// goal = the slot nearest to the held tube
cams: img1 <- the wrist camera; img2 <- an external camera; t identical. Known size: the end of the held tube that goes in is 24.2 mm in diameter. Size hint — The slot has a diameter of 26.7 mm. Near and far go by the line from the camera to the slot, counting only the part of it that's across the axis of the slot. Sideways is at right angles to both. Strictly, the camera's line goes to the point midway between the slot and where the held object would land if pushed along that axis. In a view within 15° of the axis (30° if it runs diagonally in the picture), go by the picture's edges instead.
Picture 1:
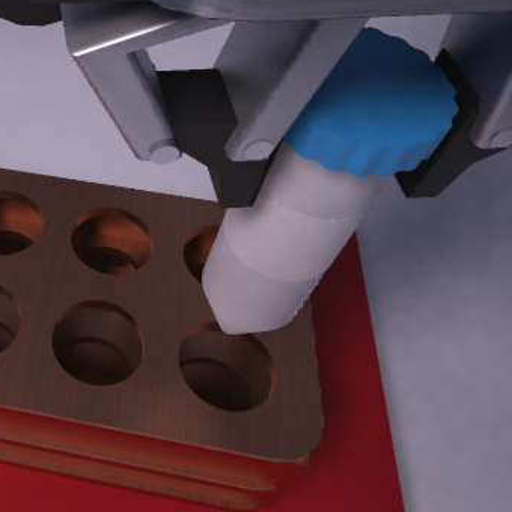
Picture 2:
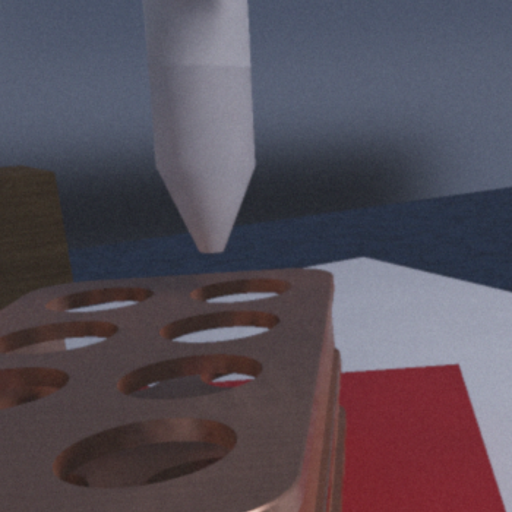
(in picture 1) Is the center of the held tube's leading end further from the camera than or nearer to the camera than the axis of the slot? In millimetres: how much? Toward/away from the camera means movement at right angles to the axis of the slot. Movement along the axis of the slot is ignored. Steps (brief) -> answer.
Picture 1: tip at (230, 324), slot at (226, 364)
Picture 2: tip at (211, 250), slot at (241, 289)
Let g be the gap along the axis, d the offset away from picture 1's camera, and s the offset to the right in picture 1
s ≈ -3.6 mm
In picture 1 it looks 10.0 mm out along the axis: 0.5 g + 0.86 d + 0.02 s = 10.0
In picture 2 it looks 10.8 mm out along the axis: 0.98 g + 0.11 d + 0.18 s = 10.8
Solving: g = 11.1 mm, d = 5.3 mm
Final answer: further, 5.3 mm
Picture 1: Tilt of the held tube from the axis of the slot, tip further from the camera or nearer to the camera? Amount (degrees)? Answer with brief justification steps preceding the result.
Tip at (230, 324)
50 mm back along its center line: (284, 222)
If it were straight, that would be at (282, 211)
The difference has a component of 8.9 px nearer to the camera
At about 3.37 px/mm, that's 8.9 / 3.37 = 2.6 mm
Its rear end leans asin(2.6 / 50) = 3° that way, so its tip points further from the camera
Final answer: further, 3 deg
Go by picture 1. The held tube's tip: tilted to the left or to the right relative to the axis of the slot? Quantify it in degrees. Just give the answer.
left, 2 deg
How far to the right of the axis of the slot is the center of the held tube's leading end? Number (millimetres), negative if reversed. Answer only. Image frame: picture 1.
-3.6
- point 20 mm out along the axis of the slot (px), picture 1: (243, 329)
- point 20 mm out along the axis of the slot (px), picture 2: (232, 214)
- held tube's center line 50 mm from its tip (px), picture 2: (198, 48)
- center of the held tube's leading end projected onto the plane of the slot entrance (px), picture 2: (216, 292)
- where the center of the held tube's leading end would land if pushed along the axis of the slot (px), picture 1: (221, 343)
